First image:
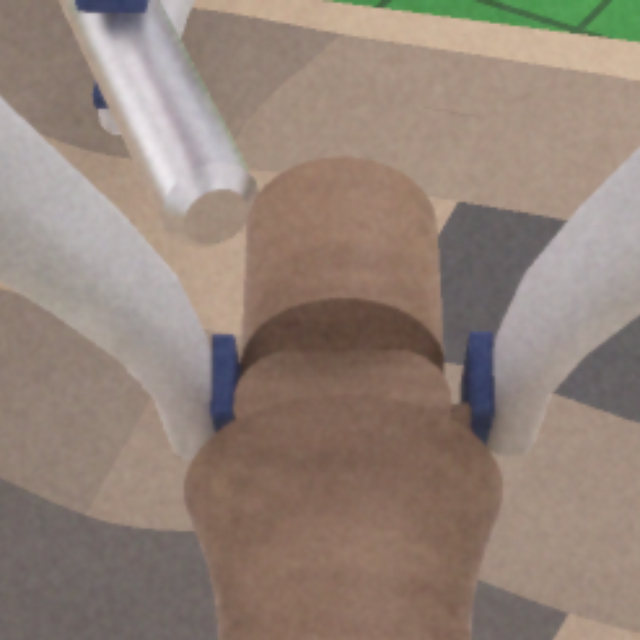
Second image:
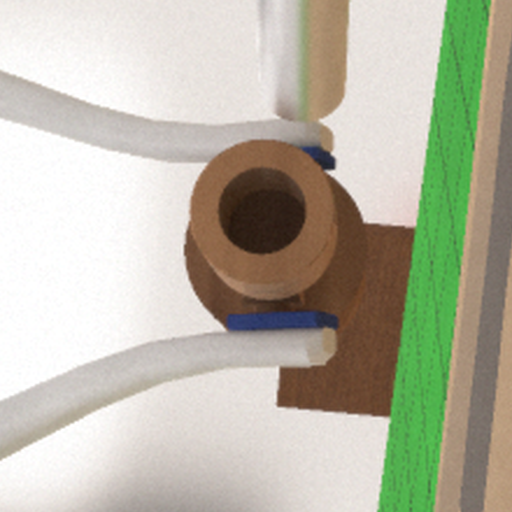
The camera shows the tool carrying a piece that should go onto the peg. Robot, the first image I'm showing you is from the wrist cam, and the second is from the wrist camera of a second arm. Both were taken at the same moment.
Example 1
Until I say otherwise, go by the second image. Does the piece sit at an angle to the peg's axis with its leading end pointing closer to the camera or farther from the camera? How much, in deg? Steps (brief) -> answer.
Leading end at (262,210)
50 mm back along its center line: (279,259)
If it were straight, that would be at (269,359)
The difference has a component of 91.9 px farther from the camera
At about 5.23 px/mm, that's 91.9 / 5.23 = 17.6 mm
Its tail end leans asin(17.6 / 50) = 21° that way, so its leading end points closer to the camera
Answer: Closer, 21°
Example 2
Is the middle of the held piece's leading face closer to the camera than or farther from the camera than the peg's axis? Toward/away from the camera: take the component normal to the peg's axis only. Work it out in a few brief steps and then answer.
The second image: leading end at (262,210), peg at (302,94)
The first image: leading end at (341,230), peg at (216,217)
Let g be the gap along the axis, d the offset away from the second image's camera, and s the offset to the right in the second image
s ≈ -6.0 mm
In the second image it looks 16.2 mm out along the axis: 0.58 g - 0.82 d - 0.02 s = 16.2
In the first image it looks 11.6 mm across the axis (right is positive): -0.96 d - 0.29 s = 11.6
Solving: g = 13.2 mm, d = -10.3 mm
Answer: Closer
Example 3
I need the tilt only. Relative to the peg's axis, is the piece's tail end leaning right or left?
Right
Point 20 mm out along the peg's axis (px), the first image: (274,334)
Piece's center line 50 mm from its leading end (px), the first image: (344,619)
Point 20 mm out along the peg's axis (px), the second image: (302,172)
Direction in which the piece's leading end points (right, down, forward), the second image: [-0.03, -0.25, -0.97]
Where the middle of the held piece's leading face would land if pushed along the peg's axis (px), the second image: (259,159)
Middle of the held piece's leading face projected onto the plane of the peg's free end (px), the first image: (299,154)
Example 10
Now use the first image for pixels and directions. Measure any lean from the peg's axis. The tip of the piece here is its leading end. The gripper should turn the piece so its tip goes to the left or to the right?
So the tip goes to the left.
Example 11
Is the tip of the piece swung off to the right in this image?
Yes.
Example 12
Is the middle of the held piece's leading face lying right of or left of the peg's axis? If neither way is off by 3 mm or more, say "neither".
Right
